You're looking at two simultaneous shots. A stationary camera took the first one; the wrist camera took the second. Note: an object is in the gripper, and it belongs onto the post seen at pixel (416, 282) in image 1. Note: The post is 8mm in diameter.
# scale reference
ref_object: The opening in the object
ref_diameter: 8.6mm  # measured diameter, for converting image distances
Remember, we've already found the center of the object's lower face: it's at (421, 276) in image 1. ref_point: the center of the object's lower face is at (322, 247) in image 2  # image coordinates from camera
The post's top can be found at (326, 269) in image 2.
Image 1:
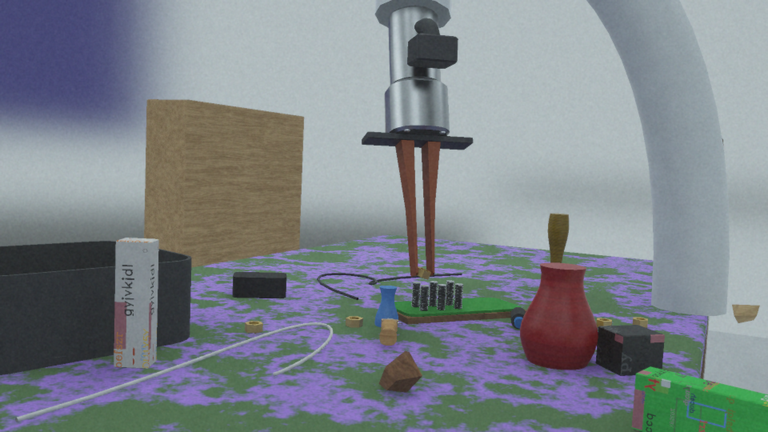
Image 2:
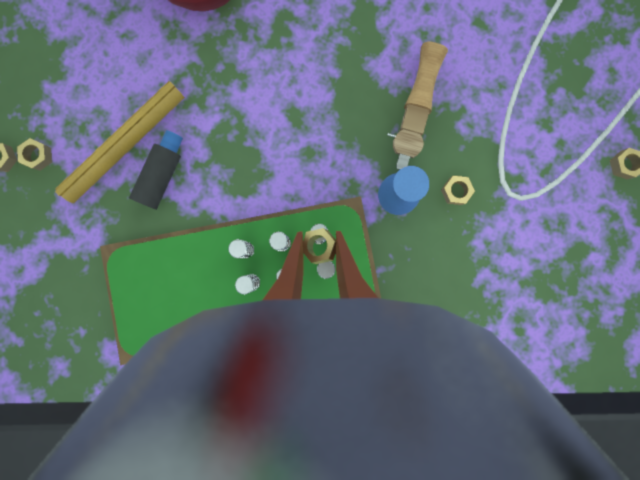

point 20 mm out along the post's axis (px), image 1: (417, 260)
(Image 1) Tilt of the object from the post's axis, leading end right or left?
left
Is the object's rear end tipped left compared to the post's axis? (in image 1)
no
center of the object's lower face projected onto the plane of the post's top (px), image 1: (421, 284)
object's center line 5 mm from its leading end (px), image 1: (423, 271)
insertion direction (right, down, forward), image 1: [-0.05, 1.00, 0.08]
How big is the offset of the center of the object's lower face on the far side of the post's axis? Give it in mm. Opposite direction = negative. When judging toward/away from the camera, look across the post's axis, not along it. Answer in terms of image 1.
-8.4
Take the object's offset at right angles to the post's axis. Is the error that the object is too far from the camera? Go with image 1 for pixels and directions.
No
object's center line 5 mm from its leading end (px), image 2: (318, 245)
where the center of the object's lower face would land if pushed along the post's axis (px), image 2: (322, 247)
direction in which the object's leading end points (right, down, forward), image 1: [-0.38, 0.92, 0.08]
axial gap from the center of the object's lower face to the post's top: 6.9 mm
